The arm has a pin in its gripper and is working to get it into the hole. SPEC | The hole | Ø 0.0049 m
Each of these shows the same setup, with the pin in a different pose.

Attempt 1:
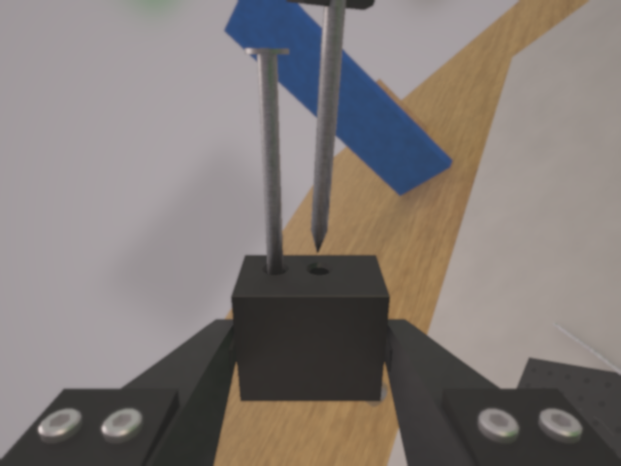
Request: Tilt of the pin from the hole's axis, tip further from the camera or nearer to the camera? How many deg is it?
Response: Further, 4°

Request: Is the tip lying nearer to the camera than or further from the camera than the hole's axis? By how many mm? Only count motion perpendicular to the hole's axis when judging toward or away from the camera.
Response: Nearer, 1 mm
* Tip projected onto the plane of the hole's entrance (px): (317, 270)

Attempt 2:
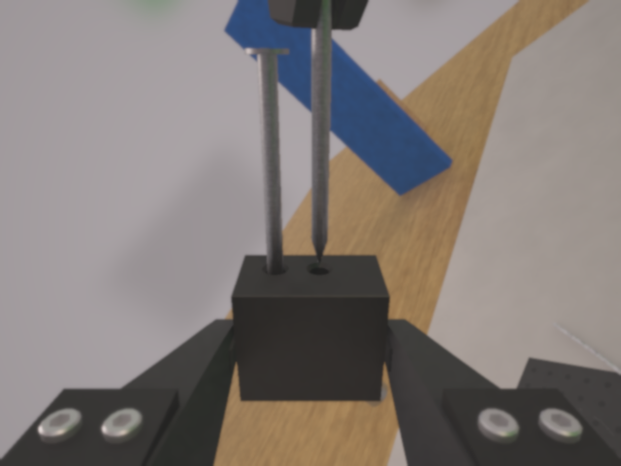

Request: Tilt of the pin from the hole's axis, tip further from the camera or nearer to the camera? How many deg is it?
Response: 0°

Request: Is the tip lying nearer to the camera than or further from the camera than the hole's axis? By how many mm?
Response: 0 mm
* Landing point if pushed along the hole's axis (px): (319, 268)

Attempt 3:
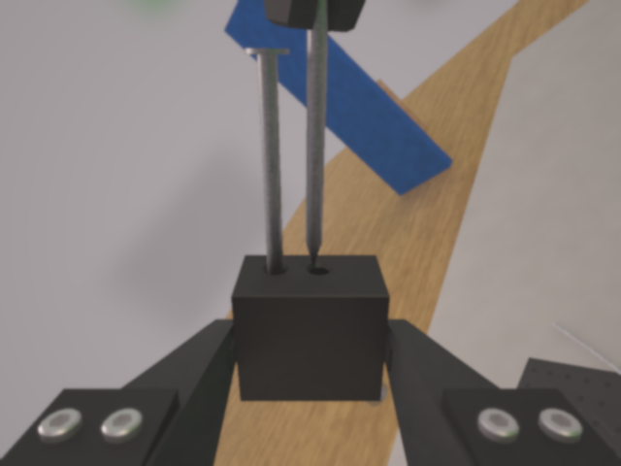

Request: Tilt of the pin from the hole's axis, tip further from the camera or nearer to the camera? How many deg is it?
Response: Nearer, 1°

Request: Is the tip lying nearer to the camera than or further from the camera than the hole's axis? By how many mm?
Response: Nearer, 1 mm
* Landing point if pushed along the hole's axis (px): (313, 270)

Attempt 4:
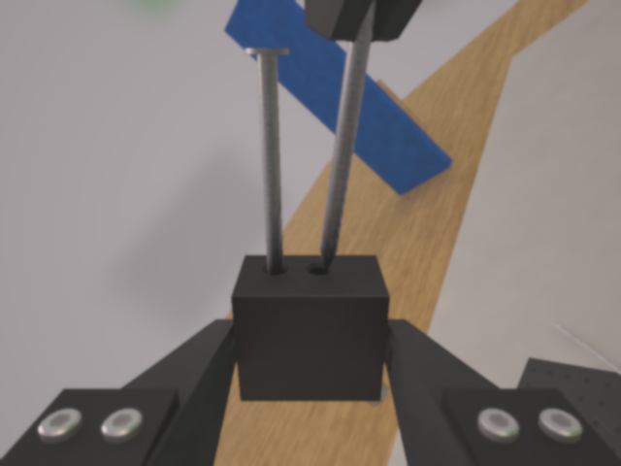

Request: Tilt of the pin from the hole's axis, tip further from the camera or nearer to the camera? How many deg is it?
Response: Further, 8°

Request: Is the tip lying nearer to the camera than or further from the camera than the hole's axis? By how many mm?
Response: Nearer, 2 mm
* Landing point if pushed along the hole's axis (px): (325, 271)
